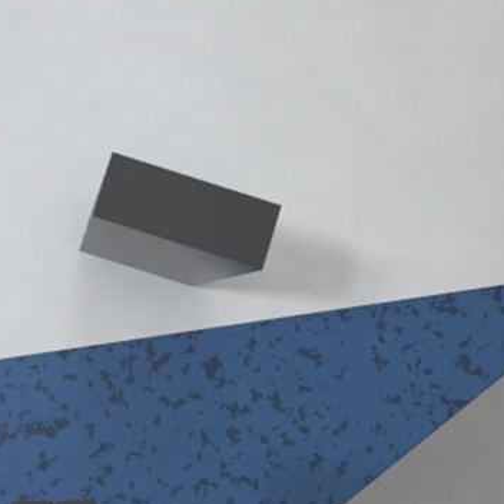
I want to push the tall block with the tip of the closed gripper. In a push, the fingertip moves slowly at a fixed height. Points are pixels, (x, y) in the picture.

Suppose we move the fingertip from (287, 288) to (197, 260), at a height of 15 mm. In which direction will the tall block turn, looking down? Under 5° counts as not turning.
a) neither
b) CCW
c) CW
a

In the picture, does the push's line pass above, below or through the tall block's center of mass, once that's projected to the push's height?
Through it

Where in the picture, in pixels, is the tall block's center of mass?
(160, 232)

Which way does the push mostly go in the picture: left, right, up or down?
left
